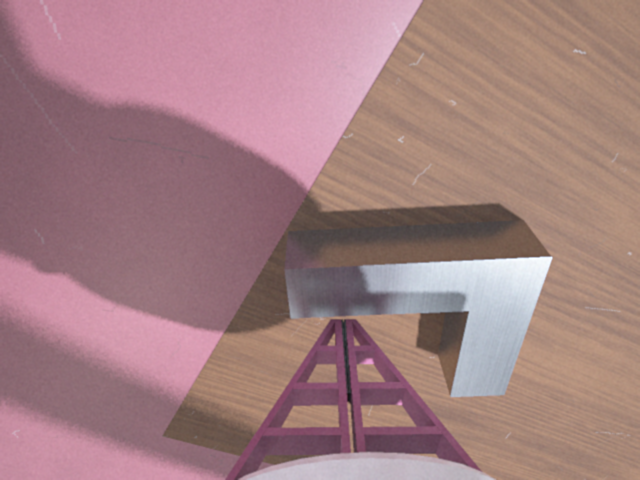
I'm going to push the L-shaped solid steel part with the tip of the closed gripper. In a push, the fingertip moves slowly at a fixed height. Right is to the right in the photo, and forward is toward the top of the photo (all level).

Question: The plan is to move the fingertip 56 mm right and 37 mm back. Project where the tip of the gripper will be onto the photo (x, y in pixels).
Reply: (471, 383)

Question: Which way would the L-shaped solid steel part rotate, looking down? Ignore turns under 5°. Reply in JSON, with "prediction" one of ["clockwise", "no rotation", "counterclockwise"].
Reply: {"prediction": "counterclockwise"}
